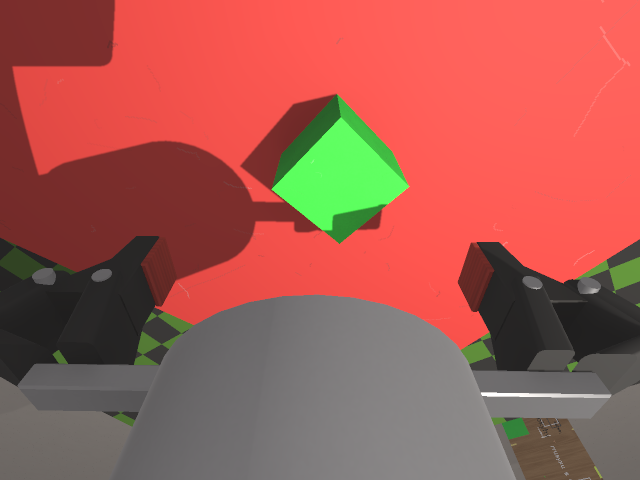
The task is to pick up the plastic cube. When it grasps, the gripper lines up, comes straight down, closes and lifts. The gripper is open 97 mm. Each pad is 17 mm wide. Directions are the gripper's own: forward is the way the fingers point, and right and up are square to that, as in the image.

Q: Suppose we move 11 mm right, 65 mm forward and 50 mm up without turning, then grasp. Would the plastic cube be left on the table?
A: Yes.

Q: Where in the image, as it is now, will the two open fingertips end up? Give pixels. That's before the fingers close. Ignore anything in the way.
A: (228, 62) and (467, 67)

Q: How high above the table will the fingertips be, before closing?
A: 11 mm
